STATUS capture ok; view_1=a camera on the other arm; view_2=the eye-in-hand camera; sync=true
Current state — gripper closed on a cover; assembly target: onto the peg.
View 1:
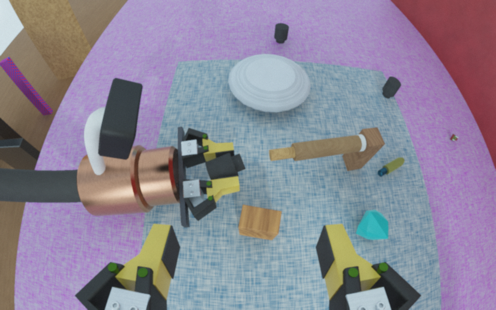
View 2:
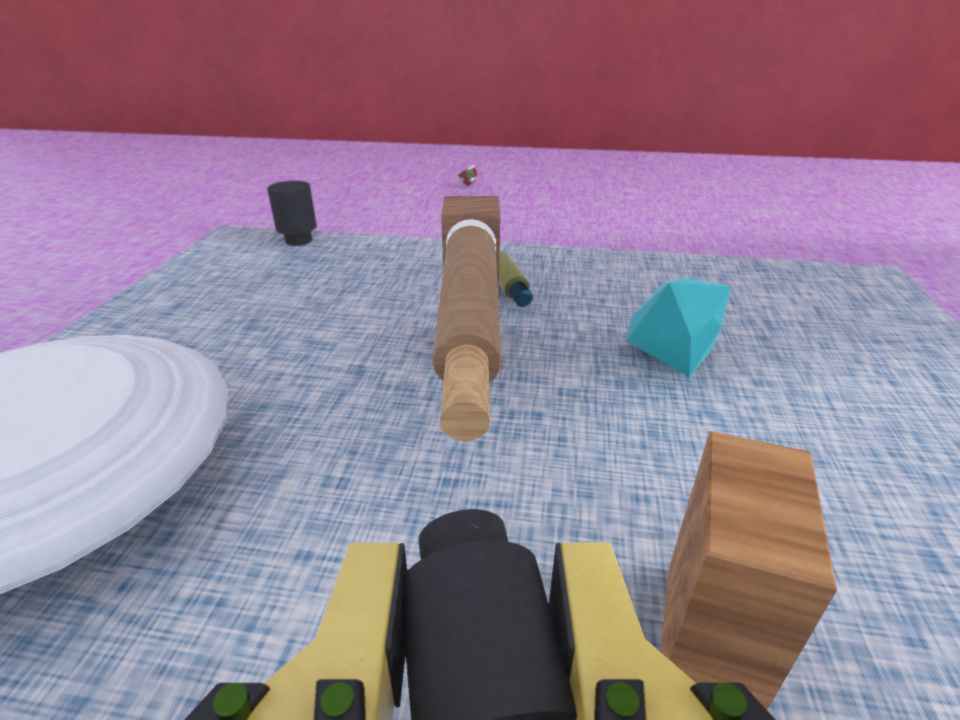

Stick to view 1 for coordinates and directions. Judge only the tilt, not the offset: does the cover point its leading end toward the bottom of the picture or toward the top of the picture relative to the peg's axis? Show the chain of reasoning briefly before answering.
Leading end at (242, 161)
30 mm back along its center line: (216, 171)
If it were straight, that would be at (214, 165)
The difference has a component of 6.6 px toward the bottom of the picture
At about 0.95 px/mm, that's 6.6 / 0.95 = 6.9 mm
Its back end leans asin(6.9 / 30) = 13° that way, so its leading end points toward the top of the picture
Answer: up
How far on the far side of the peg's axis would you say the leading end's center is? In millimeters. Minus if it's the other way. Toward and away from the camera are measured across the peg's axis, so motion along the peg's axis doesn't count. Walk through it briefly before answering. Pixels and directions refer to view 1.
View 1: leading end at (242, 161), peg at (270, 155)
View 2: leading end at (461, 533), peg at (464, 422)
Let g be the gap along the axis, d the offset away from view 1's camera, and s the offset downward in view 1
s ≈ 2.1 mm
In view 1 it looks 29.5 mm out along the axis: 0.98 g + 0.18 d = 29.5
In view 2 it looks 22.5 mm out along the axis: 0.64 g + 0.7 d + 0.31 s = 22.5
Solving: g = 29.3 mm, d = 4.4 mm
Answer: 4.4
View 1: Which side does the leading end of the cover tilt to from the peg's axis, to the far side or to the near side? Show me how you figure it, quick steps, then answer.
If it were straight, the cover would be seen about 87° from end-on
It's seen about 90° from end-on
Its back end leans 90 - 87 = 3° to the far side, so its leading end points to the near side
Answer: near side
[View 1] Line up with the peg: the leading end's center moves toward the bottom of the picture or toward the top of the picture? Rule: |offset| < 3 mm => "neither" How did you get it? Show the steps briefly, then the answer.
Leading end at (242, 161), peg at (270, 155)
Gap along the axis ≈ 29.2 mm
Pushed straight on, it lands at (269, 157)
Its miss has a component of 2.0 px toward the bottom of the picture
Scale that way ≈ 0.94 px/mm
Offset = 2.0 / 0.94 = 2.1 mm
Answer: neither
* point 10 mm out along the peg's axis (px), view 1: (260, 156)
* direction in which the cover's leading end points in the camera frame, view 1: [0.93, -0.36, 0.02]
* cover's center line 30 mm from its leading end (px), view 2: (490, 694)
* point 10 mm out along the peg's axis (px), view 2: (463, 450)
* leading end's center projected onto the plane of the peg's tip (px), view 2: (464, 437)
